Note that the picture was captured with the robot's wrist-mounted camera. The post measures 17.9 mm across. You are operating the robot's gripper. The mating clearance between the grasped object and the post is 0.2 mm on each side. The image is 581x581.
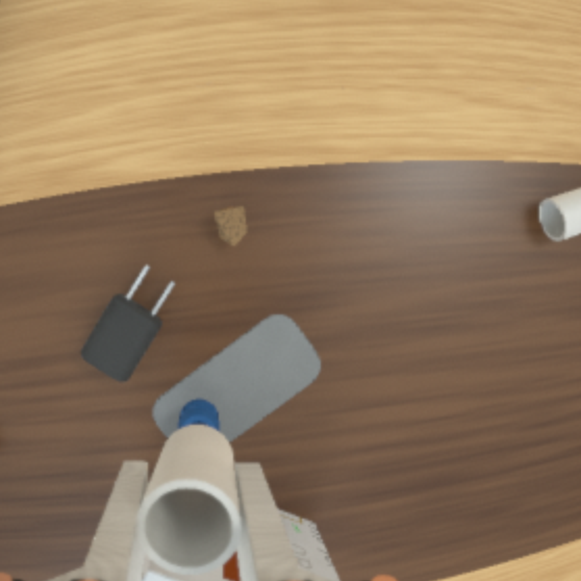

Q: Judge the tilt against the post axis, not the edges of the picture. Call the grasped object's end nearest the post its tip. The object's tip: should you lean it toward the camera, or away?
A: toward
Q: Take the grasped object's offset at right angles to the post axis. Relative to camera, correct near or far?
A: Far
